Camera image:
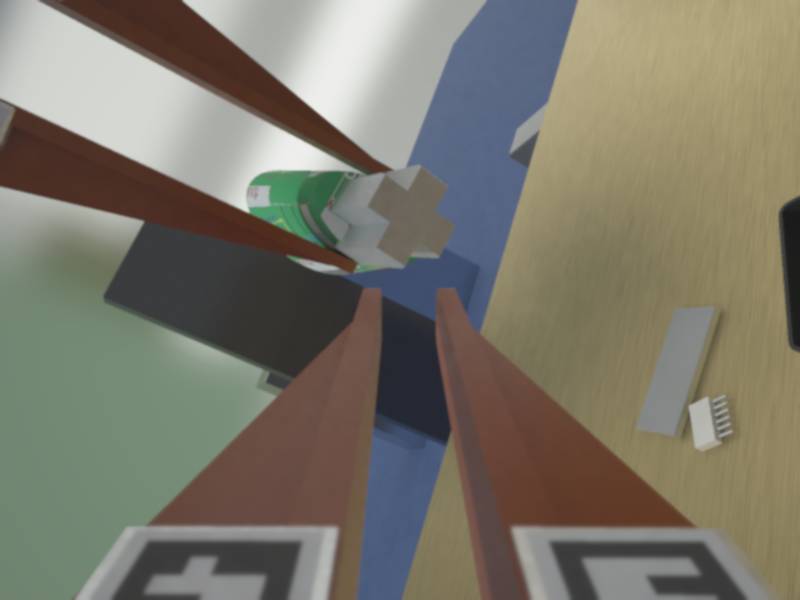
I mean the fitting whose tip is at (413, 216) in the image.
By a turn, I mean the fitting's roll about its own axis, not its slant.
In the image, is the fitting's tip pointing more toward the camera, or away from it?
toward
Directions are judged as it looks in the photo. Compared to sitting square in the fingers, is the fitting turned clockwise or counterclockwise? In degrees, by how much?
clockwise, 7°
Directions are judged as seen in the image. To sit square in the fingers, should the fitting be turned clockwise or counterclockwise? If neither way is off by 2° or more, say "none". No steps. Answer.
counterclockwise
